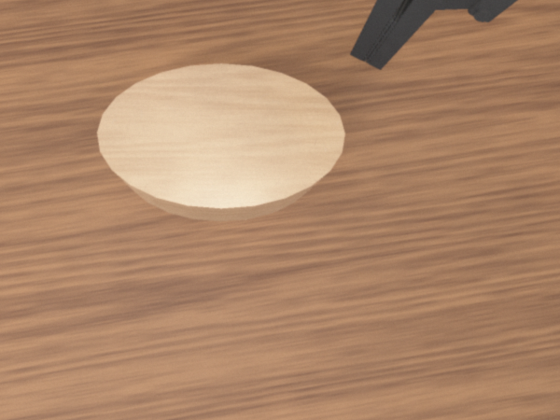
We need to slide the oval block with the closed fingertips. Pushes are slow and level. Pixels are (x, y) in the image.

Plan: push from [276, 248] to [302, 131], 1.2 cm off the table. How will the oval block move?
It slides, and turns counterclockwise by about 40° (seen from above).
